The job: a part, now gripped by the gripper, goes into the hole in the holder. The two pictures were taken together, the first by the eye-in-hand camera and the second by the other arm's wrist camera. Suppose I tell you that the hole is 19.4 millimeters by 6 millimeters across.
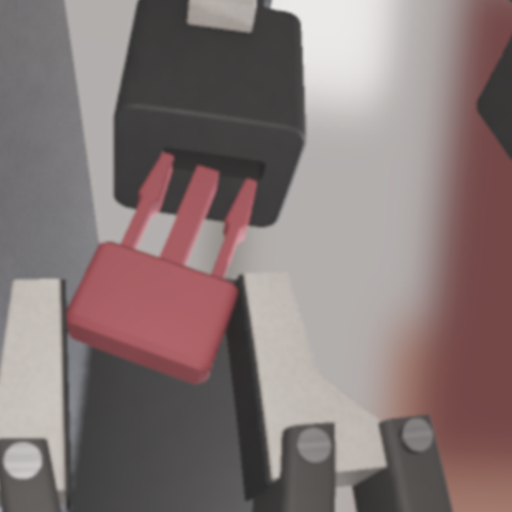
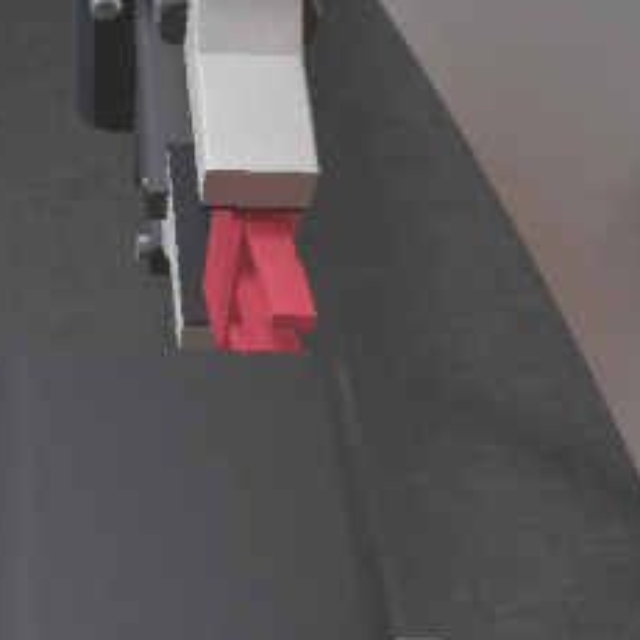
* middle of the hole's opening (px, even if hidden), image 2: (188, 454)
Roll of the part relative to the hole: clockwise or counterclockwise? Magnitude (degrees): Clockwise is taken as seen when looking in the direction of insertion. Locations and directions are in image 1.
counterclockwise, 2°
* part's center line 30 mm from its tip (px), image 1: (143, 330)
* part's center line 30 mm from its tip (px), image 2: (244, 237)
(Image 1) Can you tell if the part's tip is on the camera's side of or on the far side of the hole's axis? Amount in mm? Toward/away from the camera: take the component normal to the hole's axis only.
camera's side, 11 mm
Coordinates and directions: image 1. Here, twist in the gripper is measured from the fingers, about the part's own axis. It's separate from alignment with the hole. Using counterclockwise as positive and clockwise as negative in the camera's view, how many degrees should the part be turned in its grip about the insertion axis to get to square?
-4°
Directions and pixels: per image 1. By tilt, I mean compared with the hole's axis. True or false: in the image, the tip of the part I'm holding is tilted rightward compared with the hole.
True
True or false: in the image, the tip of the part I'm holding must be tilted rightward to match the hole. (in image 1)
False
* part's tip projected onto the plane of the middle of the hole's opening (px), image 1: (212, 124)
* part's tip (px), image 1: (207, 175)
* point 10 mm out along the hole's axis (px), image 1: (208, 208)
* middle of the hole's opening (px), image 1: (213, 164)
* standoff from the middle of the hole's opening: 11 mm
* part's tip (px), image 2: (282, 378)
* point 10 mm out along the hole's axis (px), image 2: (181, 376)
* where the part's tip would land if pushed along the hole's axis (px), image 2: (296, 465)
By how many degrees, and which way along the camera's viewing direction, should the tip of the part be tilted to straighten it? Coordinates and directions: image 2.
13° away from the camera
